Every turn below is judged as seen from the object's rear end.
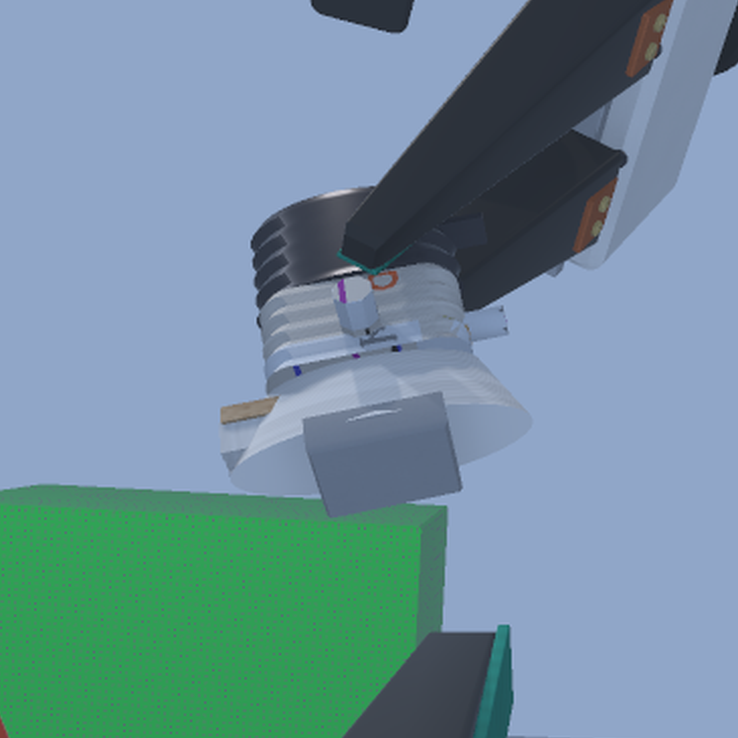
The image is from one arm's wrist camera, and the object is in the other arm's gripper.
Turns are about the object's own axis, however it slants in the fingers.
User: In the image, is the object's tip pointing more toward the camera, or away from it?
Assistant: toward

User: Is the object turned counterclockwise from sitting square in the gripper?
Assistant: no
